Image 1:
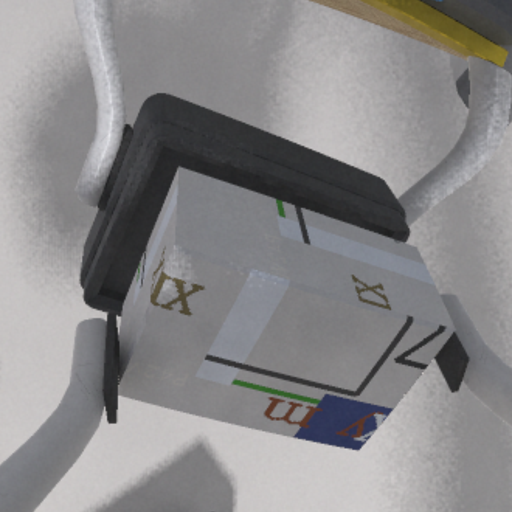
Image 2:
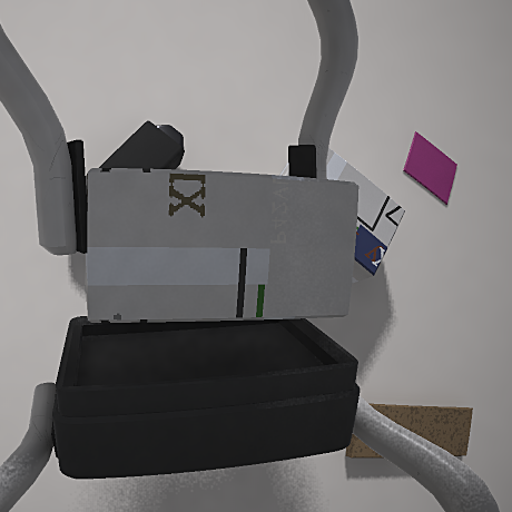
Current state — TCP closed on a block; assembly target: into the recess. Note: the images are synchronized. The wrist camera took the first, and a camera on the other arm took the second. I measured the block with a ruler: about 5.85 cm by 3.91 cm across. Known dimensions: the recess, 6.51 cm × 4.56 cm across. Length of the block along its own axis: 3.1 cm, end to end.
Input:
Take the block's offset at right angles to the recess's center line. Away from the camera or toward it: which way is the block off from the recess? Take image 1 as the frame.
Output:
toward

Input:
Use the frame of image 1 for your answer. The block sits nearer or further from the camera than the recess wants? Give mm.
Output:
Nearer, 6.3 mm.

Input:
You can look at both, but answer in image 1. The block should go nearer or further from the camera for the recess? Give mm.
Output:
Further, 6.3 mm.

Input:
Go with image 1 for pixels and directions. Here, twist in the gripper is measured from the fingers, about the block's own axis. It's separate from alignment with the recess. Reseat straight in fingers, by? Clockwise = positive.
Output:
-21.5°

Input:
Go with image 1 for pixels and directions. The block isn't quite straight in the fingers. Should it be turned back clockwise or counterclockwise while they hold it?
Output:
It should be turned back counterclockwise, 21.5 degrees.

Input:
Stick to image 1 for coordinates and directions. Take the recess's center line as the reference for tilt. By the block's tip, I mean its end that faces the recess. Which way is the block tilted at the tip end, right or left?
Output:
Right

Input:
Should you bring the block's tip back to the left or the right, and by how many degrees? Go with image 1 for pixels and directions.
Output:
The left, 4.1°

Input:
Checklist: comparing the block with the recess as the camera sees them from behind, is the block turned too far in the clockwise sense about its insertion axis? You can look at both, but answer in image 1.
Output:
No

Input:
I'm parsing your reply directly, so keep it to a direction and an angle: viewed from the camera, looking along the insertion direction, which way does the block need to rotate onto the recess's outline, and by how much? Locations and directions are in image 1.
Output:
clockwise 3.1°

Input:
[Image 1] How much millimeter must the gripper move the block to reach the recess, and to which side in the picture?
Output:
4.5 mm to the left

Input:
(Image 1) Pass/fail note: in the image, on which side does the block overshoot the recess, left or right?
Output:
Right

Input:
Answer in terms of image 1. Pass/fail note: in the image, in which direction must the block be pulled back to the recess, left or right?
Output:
Left
